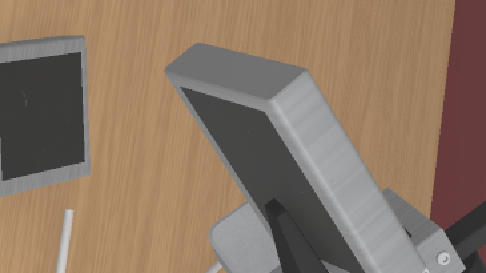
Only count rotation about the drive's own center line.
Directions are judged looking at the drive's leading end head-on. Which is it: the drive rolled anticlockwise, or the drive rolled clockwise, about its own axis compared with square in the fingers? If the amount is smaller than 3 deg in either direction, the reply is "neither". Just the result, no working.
Anticlockwise
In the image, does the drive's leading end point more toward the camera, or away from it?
Toward
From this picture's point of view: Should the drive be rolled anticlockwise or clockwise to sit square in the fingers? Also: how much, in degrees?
11.5 deg clockwise
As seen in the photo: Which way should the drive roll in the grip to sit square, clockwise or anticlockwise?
Clockwise
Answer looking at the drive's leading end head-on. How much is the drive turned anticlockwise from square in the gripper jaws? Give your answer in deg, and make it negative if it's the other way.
11.5
